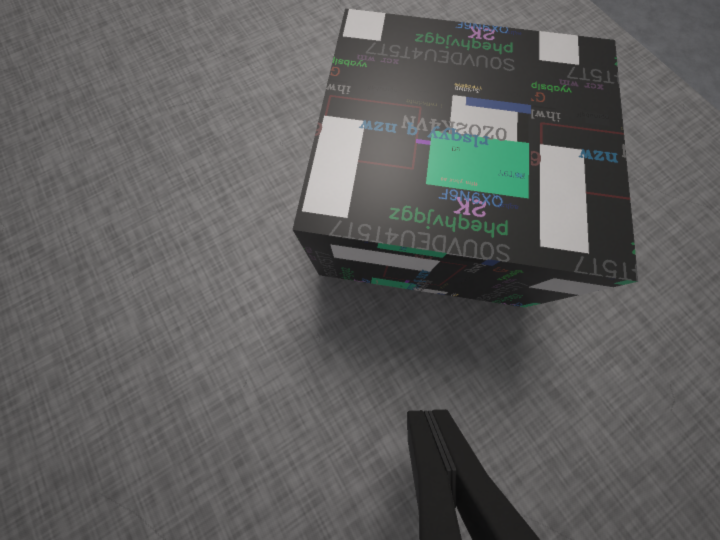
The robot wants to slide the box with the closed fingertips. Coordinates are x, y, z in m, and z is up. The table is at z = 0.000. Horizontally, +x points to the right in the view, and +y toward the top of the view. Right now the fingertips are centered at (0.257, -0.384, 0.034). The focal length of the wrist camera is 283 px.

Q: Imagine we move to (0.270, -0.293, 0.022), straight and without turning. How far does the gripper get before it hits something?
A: About 0.054 m

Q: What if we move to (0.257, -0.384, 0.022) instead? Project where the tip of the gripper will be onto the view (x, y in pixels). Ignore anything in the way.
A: (421, 418)
